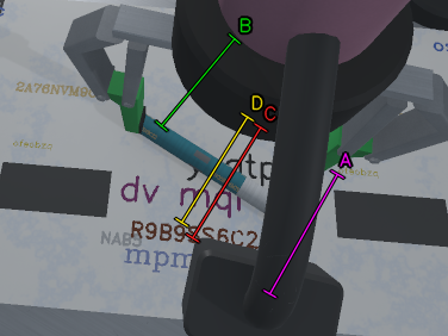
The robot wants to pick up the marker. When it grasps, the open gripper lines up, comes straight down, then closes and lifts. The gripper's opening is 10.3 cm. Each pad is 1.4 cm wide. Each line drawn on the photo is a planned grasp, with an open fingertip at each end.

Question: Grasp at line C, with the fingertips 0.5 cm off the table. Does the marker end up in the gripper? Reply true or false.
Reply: true
